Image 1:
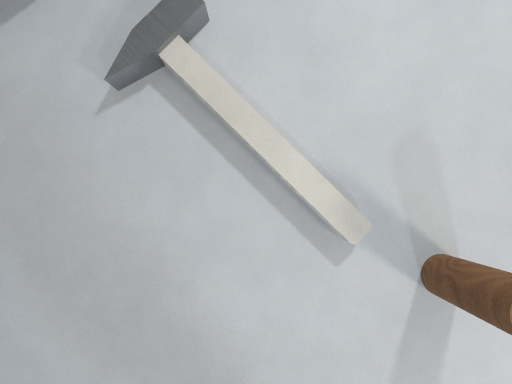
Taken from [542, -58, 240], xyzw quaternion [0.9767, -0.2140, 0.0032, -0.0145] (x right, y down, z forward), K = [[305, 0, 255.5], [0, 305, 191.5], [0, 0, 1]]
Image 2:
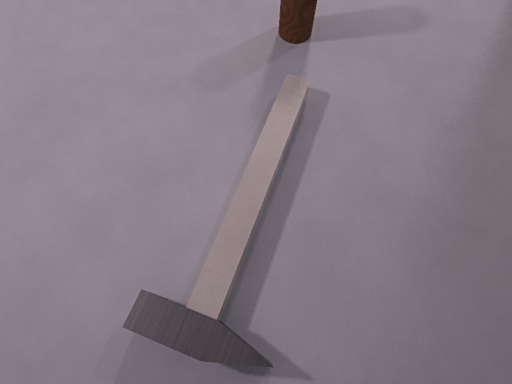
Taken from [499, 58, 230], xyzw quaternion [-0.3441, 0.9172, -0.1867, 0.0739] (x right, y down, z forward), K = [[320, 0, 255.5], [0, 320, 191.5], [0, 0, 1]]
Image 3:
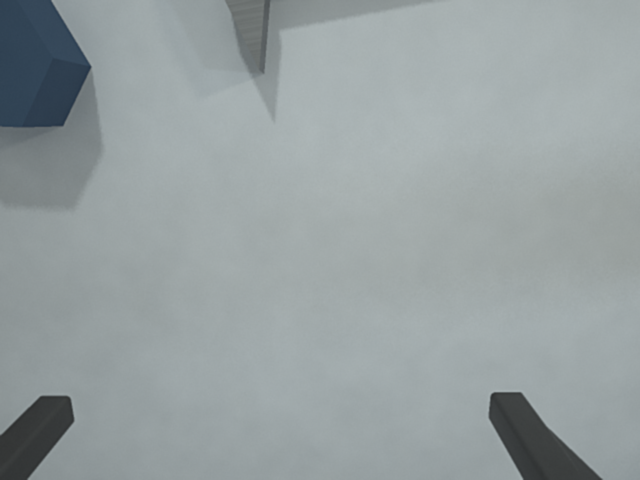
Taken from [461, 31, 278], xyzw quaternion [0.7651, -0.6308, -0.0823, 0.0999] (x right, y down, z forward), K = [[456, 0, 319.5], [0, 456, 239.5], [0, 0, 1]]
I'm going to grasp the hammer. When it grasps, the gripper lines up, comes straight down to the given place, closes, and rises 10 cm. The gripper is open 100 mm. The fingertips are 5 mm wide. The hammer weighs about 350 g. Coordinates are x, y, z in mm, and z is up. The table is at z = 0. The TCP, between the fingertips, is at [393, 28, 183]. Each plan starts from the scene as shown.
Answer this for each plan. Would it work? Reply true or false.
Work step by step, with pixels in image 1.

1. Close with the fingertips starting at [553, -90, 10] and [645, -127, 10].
Open fingertips: [287, 233] and [419, 227]
Their height above the table: 10 mm
Way in: clear.
The fingers overlap it by 8 mm from their tips.
They meet a corner or a slope.
That's too steep for friction to hold.
Answer: false

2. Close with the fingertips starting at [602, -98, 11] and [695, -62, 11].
Open fingertips: [350, 216] and [441, 121]
Their height above the table: 11 mm
Way in: a finger hits the hammer at [349, 227].
Answer: false
